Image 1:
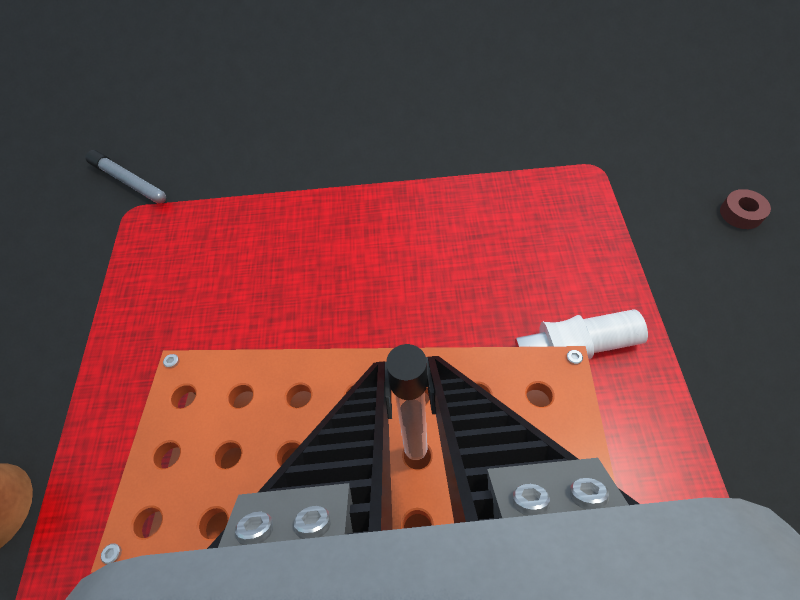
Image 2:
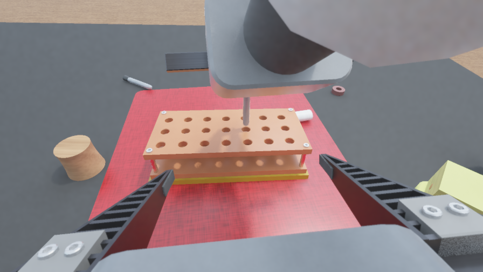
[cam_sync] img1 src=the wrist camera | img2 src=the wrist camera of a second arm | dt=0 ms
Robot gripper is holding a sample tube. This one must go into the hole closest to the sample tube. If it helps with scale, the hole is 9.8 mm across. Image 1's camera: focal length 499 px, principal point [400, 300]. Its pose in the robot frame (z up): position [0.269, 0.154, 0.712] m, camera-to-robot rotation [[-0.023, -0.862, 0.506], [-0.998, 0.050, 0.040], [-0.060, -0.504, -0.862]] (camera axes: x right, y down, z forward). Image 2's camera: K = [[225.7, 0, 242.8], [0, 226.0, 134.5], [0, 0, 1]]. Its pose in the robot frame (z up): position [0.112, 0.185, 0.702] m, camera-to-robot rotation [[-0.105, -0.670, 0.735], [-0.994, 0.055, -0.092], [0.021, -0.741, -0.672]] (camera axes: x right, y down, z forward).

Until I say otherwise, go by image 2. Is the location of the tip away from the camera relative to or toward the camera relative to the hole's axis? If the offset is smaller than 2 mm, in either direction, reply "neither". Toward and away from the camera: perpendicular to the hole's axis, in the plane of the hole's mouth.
neither
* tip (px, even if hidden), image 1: [416, 451]
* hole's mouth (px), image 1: [417, 455]
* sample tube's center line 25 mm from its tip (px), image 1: [413, 426]
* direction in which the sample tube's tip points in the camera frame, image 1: [0.06, 0.56, 0.82]
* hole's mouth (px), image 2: [246, 129]
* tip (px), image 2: [245, 125]
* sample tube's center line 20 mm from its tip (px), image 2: [246, 111]
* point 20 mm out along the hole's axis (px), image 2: [246, 114]
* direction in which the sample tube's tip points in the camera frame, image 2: [-0.01, 0.79, 0.62]
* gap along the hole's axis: 5 mm
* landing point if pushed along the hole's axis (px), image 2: [245, 129]
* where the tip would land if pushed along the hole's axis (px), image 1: [416, 455]
